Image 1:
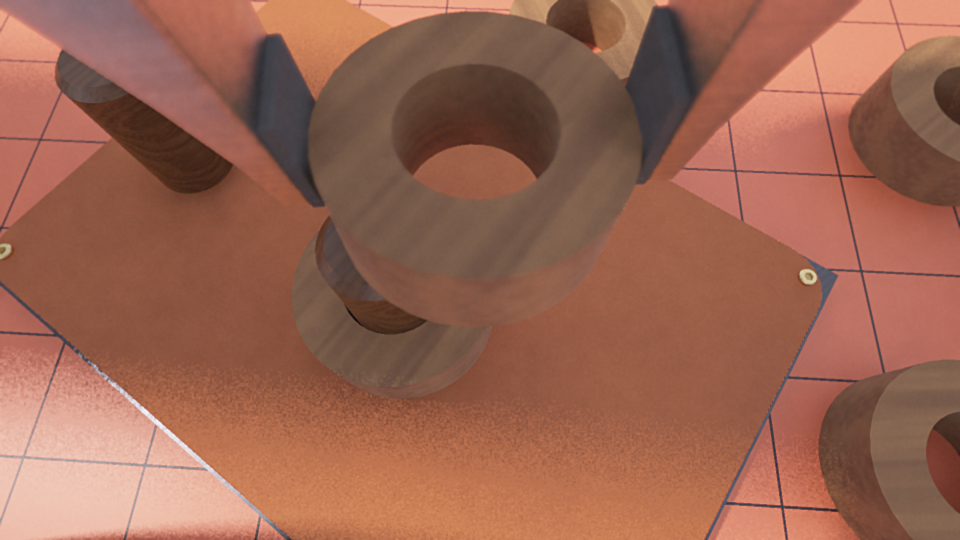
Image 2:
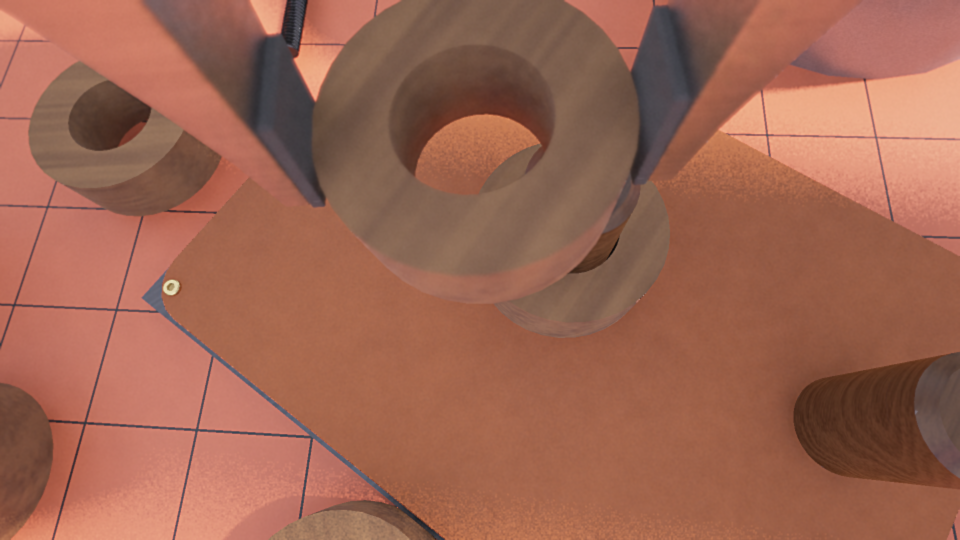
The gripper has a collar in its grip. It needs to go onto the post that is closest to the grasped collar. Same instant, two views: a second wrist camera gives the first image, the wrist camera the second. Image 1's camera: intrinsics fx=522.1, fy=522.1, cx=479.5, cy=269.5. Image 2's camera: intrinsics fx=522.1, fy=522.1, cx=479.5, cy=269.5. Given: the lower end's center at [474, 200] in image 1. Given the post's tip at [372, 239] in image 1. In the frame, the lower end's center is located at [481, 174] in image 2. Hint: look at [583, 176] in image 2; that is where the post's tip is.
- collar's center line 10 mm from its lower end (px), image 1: [475, 160]
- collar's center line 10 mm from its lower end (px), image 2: [475, 143]
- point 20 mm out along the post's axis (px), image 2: [604, 105]
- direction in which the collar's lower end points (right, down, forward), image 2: [0.08, 0.26, 0.96]
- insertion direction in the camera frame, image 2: [0.05, 0.31, 0.95]
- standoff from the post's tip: 7.4 mm
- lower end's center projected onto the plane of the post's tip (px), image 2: [483, 195]
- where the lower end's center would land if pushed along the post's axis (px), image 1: [475, 222]
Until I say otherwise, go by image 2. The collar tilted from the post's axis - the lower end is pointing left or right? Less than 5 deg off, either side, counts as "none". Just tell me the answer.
none
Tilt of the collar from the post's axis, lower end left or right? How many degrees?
1.5 deg right
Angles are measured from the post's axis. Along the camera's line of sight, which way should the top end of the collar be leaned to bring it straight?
Away from the camera
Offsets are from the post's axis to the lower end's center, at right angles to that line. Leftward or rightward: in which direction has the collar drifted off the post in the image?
Leftward
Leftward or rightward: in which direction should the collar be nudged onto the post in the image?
Rightward
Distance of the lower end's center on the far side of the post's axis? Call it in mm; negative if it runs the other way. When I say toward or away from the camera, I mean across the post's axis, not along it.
-5.2
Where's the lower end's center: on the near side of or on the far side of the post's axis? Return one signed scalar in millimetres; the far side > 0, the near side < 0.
-5.2
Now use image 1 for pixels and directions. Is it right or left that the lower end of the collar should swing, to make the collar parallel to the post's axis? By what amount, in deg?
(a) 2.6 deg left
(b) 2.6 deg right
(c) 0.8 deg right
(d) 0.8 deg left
b
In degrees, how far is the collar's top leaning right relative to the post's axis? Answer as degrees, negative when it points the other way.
2.6
